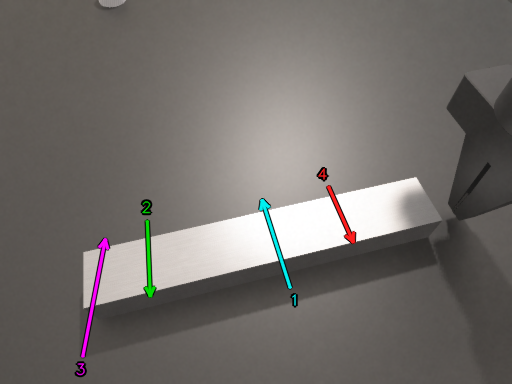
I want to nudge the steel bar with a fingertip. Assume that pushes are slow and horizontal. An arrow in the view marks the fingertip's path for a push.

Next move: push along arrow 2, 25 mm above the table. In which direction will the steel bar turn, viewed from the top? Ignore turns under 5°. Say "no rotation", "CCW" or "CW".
CCW
